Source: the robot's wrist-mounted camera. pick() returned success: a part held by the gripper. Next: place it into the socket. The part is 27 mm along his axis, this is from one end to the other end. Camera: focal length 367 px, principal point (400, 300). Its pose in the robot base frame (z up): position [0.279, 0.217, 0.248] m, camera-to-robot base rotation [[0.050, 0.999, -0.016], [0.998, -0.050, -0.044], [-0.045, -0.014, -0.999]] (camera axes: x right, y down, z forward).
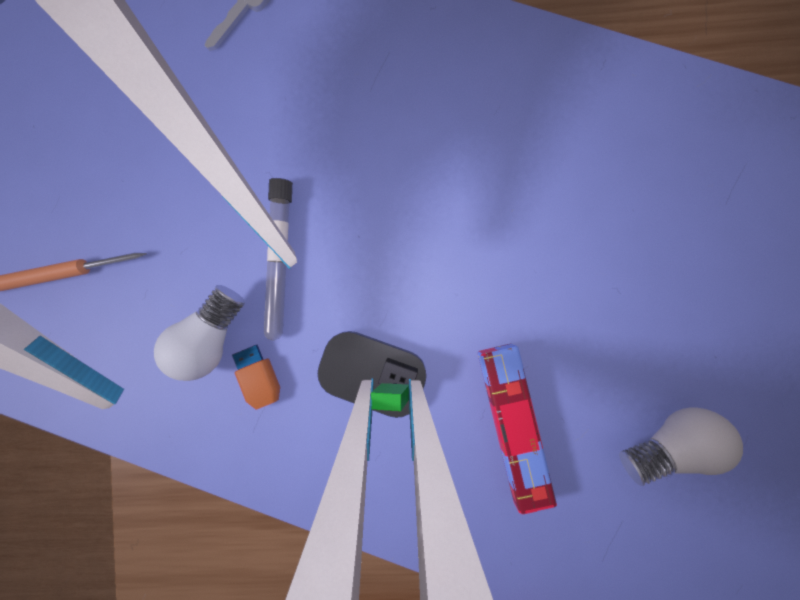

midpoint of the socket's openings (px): (397, 378)
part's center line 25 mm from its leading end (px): (387, 400)
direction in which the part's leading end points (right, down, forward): [0.21, 0.01, 0.98]
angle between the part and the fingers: 31 deg
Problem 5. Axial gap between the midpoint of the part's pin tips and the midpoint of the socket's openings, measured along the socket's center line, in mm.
Unclear from nearly end-on: probably 6 to 26 mm. A side view would settle it.
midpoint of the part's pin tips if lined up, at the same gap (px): (395, 387)
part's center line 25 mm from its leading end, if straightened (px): (398, 400)
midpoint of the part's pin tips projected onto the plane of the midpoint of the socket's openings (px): (402, 376)
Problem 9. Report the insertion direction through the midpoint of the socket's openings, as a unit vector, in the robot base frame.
[0.00, 0.00, -1.00]
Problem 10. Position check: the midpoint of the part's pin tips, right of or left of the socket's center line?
right
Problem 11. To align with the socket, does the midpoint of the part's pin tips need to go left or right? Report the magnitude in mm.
left, 2.5 mm
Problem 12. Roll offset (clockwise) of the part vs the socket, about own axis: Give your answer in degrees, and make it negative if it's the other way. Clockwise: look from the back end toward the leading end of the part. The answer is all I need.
-19
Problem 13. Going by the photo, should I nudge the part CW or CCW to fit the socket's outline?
Nudge it 19° CW.
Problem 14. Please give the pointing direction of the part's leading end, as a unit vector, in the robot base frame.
[0.00, 0.16, -0.99]
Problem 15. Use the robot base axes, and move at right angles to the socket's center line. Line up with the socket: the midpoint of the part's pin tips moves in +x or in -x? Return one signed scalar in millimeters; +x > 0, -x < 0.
0.8
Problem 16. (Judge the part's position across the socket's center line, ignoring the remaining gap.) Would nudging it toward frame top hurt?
Yes
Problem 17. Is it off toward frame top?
Yes
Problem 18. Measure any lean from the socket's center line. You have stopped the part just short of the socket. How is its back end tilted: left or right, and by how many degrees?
Left, 9°
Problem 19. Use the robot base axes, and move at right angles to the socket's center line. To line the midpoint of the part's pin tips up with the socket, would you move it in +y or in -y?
-y
